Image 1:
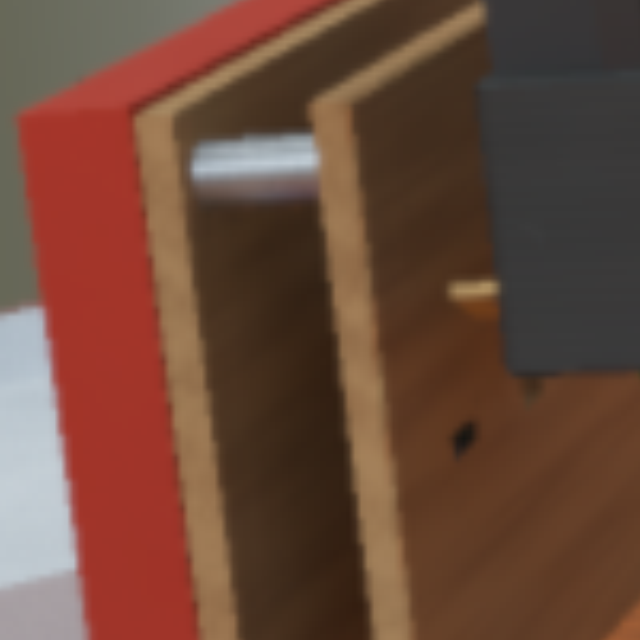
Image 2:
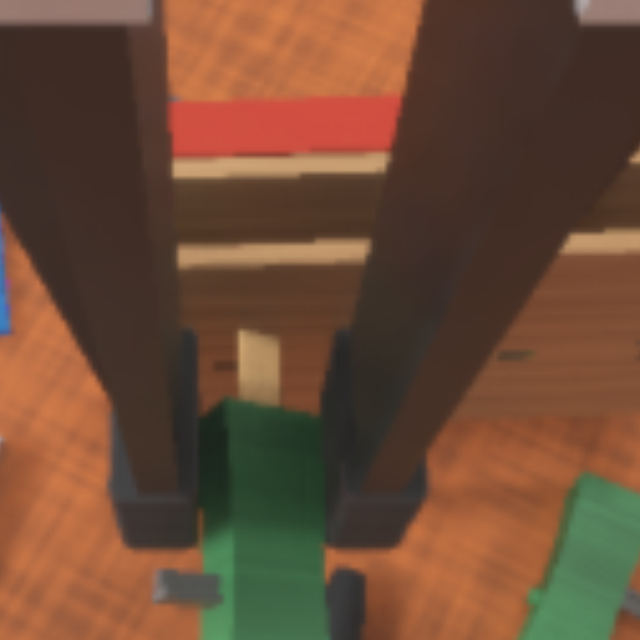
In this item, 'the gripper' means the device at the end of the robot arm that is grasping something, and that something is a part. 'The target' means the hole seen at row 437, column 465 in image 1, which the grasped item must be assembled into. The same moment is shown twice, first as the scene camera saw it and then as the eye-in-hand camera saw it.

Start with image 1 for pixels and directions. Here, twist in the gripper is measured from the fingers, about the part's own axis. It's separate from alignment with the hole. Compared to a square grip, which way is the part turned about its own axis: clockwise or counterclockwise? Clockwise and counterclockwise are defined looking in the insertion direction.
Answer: clockwise

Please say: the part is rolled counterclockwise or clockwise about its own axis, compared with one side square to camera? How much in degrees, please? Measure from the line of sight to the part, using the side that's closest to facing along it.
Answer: Can't tell exactly from this view: somewhere between 21° clockwise and 15° counterclockwise. A closer look or another angle would help.

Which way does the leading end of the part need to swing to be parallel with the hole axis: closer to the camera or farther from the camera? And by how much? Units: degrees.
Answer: closer, 2°

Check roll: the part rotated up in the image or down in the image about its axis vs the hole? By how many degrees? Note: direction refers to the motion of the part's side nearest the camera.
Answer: Hard to tell from this view: probably between 31° up and 2° up. A closer look or another angle would help.
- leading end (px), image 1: [462, 300]
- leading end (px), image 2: [258, 335]
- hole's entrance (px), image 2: [237, 365]
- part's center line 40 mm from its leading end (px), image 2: [263, 620]
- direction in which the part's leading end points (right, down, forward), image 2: [0.00, -0.94, 0.35]
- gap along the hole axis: 0.3 mm
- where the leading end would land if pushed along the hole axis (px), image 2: [258, 333]
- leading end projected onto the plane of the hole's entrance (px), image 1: [459, 301]

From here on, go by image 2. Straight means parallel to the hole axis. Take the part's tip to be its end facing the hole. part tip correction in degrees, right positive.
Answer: -2
